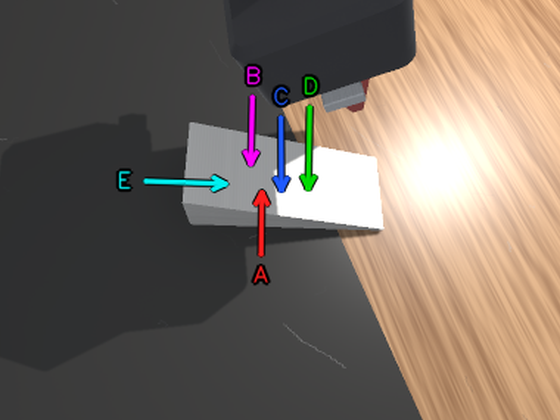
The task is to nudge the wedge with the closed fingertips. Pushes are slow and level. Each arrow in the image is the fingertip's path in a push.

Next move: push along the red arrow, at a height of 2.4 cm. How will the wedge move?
It slides along with almost no turn.

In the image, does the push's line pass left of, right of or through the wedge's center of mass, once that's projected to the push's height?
Through it

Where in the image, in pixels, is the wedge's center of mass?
[260, 181]

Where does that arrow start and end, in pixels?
From [261, 254] to [261, 192]
